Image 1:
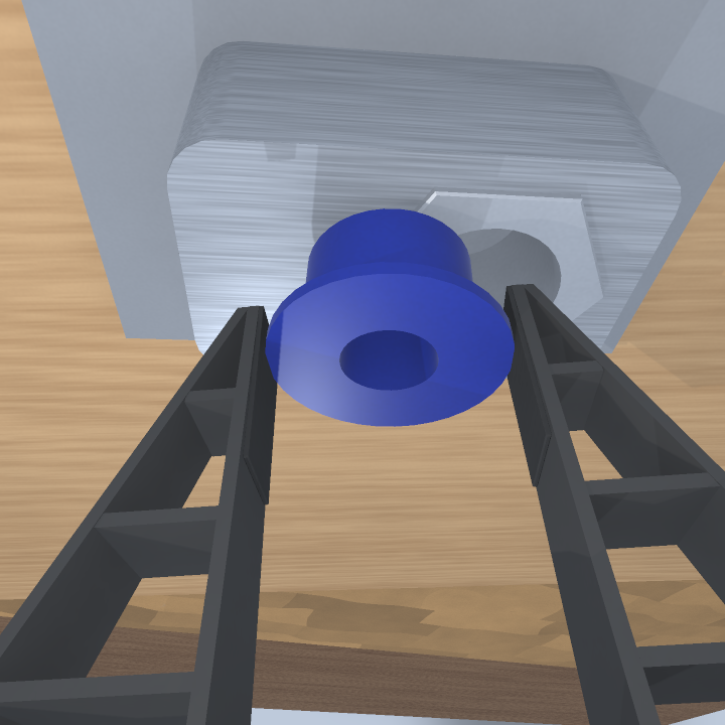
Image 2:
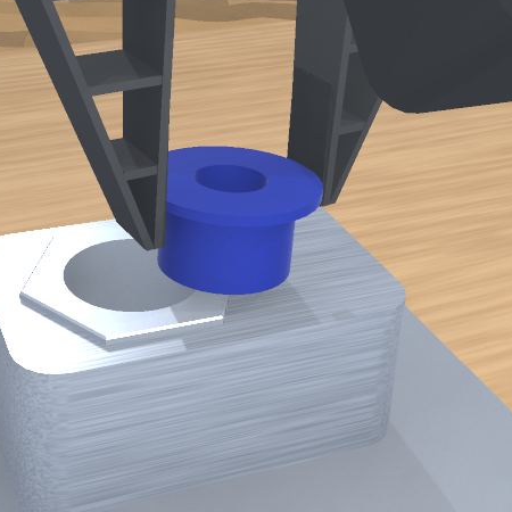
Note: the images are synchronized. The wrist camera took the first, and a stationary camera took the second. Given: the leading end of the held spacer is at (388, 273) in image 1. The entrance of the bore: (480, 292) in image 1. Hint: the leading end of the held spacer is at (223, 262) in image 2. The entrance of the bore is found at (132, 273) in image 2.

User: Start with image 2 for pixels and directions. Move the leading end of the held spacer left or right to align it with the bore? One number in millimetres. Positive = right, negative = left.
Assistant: -18
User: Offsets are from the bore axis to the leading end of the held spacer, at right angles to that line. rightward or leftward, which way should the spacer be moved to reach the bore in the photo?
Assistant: leftward
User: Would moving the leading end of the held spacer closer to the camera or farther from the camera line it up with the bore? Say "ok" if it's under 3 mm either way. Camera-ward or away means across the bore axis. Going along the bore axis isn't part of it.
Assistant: ok
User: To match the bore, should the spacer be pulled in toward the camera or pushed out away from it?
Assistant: Pulled in
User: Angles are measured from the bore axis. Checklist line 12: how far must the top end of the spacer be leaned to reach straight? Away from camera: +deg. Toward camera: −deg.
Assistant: -4°
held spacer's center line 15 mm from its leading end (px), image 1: (388, 347)
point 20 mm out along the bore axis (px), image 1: (501, 384)
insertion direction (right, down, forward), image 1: [-0.03, -0.76, 0.65]
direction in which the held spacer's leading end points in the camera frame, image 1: [0.03, -0.80, 0.61]
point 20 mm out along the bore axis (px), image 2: (134, 180)
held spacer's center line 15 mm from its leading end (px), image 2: (229, 191)
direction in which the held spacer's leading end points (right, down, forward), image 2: [-0.07, 0.95, 0.30]
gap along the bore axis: 3 mm
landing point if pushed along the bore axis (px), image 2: (222, 274)
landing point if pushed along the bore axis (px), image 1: (387, 263)
